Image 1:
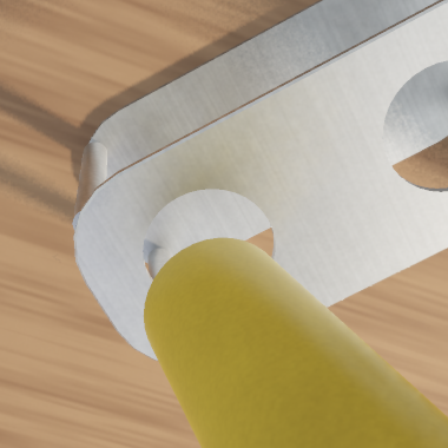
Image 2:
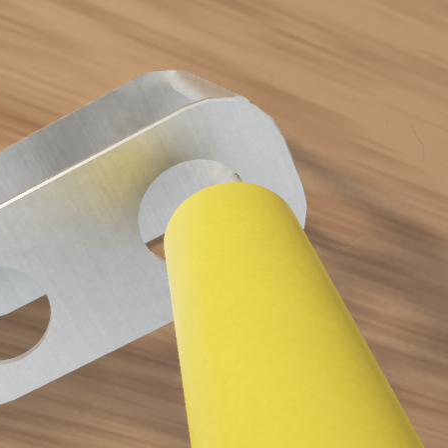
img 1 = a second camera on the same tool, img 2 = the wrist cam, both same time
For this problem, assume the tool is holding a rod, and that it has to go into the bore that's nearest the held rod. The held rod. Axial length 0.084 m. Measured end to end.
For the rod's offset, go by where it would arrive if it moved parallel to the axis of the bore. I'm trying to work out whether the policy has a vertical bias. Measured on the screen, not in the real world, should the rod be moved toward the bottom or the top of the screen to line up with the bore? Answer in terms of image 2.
Bottom

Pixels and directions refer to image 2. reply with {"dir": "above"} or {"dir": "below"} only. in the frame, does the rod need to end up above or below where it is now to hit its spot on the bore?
{"dir": "below"}

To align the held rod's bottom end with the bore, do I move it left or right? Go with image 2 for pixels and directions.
Left

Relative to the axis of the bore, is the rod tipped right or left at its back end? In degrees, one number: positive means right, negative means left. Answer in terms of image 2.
-11

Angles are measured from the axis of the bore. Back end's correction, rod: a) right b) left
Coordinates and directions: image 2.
a

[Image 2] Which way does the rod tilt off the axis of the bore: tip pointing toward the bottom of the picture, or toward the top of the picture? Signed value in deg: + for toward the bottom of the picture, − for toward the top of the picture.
-6

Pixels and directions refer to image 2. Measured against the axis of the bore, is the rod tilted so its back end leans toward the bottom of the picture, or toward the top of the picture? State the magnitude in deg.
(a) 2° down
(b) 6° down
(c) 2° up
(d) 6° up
b
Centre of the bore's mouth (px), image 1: [209, 251]
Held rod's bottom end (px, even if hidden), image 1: [212, 303]
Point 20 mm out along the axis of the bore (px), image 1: [225, 314]
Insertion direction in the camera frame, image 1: [-0.06, -0.33, 0.94]
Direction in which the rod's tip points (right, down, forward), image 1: [-0.24, -0.22, 0.95]
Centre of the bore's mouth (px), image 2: [195, 215]
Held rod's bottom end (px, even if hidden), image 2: [228, 236]
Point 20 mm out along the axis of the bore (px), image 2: [233, 258]
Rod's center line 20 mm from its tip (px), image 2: [251, 304]
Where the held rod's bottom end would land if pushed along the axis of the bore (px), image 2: [201, 207]
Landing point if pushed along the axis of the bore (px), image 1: [202, 259]

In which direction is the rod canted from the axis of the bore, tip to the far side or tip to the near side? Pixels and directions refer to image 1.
Far side

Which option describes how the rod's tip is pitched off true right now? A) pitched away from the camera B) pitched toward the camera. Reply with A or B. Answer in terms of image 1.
A

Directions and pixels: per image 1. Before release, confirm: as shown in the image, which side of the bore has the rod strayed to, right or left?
Left
